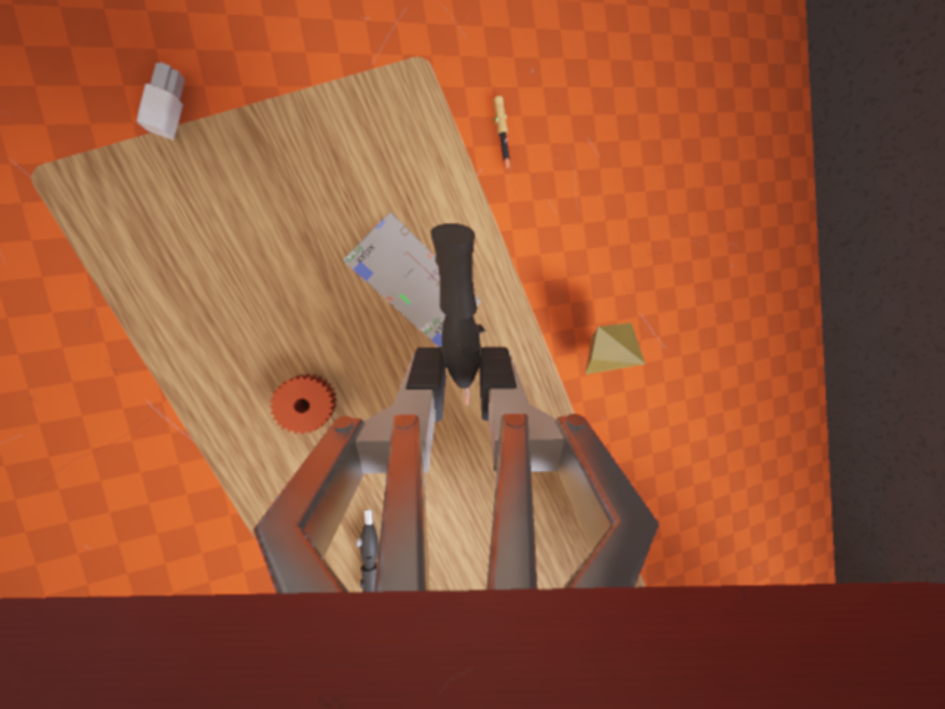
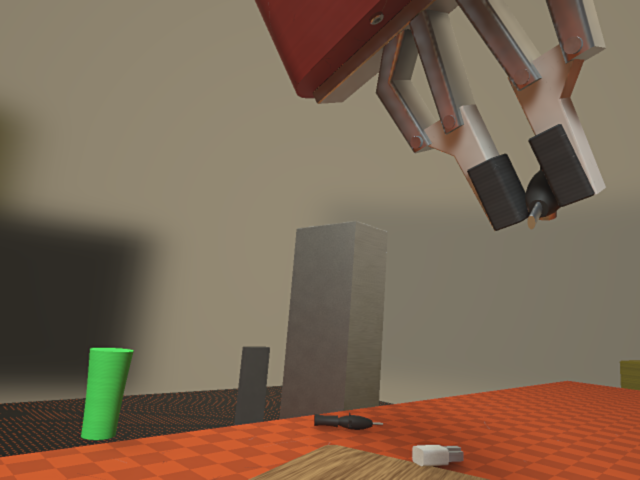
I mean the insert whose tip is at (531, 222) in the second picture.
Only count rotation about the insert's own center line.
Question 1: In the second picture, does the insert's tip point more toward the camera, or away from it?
Toward

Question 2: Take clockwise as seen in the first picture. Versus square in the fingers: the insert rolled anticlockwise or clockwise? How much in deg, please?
27° anticlockwise

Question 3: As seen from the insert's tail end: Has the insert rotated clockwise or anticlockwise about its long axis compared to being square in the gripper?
Anticlockwise

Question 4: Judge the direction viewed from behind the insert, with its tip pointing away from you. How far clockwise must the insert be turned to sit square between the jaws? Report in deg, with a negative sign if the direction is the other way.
27
